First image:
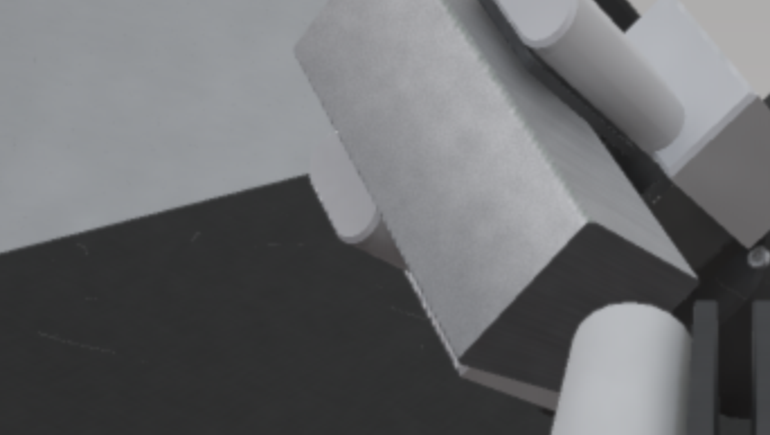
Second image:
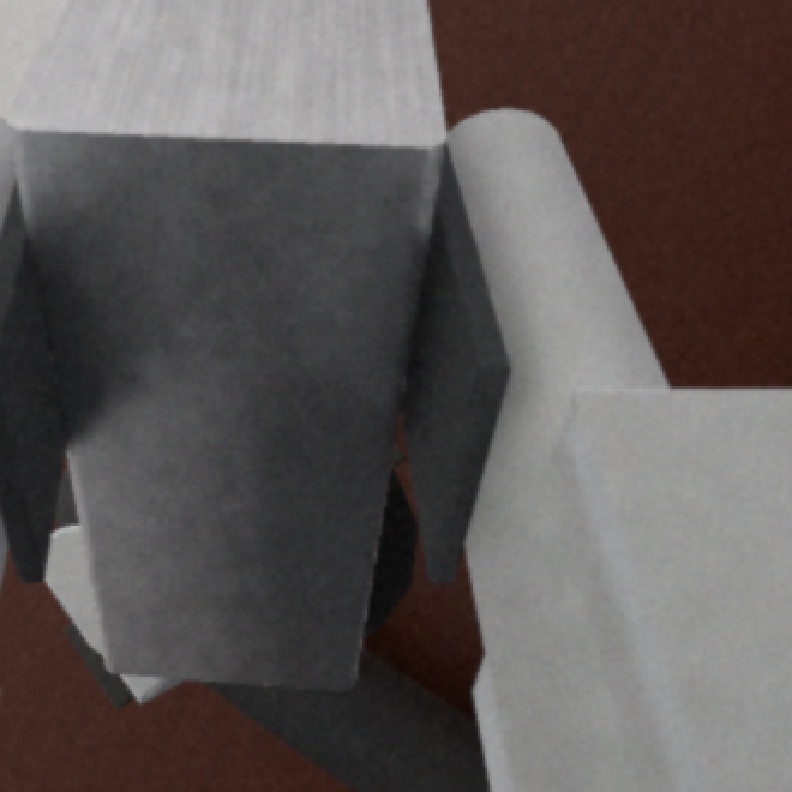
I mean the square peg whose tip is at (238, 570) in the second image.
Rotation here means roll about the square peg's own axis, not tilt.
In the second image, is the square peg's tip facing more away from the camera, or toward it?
Away
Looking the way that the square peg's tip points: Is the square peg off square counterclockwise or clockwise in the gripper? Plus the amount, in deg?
4.5° clockwise
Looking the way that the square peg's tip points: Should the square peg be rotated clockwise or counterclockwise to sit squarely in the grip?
Counterclockwise
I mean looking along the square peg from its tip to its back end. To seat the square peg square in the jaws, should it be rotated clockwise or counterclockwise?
Clockwise
